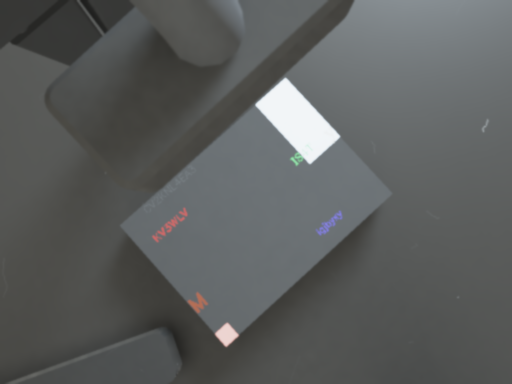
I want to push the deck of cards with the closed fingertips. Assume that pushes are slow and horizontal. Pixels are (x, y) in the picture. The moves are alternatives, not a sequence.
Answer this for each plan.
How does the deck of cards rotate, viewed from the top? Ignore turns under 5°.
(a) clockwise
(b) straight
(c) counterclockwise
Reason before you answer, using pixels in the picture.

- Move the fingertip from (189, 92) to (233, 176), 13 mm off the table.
Center of mass: (256, 210)
Looking along the push, its line passes 2 mm right of the center of mass.
That leaves almost no lever to turn it.
Answer: b

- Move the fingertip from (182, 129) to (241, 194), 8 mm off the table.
Center of mass: (256, 210)
The line of the push goes through the center of mass.
That leaves almost no lever to turn it.
Answer: b

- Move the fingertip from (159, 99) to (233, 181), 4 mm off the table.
Center of mass: (256, 210)
Looking along the push, its line passes 2 mm left of the center of mass.
That leaves almost no lever to turn it.
Answer: b

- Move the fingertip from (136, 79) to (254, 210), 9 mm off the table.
Center of mass: (256, 210)
The line of the push goes through the center of mass.
That leaves almost no lever to turn it.
Answer: b

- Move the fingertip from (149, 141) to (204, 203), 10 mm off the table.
Center of mass: (256, 210)
Looking along the push, its line passes 15 mm right of the center of mass.
Pushing on the right turns it counterclockwise.
Answer: c

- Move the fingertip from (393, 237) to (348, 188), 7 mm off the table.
Center of mass: (256, 210)
Looking along the push, its line passes 38 mm right of the center of mass.
Pushing on the right turns it counterclockwise.
Answer: c
